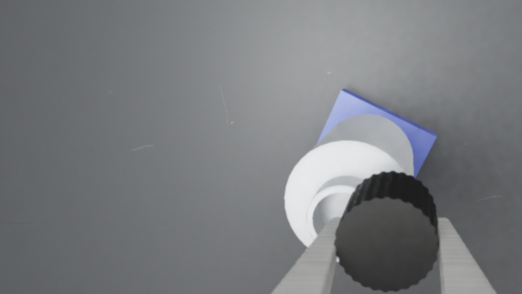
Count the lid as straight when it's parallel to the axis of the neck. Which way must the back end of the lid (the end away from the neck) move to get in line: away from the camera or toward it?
Toward it
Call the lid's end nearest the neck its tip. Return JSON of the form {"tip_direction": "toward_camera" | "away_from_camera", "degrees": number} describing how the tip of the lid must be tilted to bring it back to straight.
{"tip_direction": "away_from_camera", "degrees": 3}
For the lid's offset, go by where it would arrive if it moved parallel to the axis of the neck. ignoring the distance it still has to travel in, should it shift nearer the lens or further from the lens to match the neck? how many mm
further from the lens, 8.8 mm
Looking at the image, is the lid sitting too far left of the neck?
No
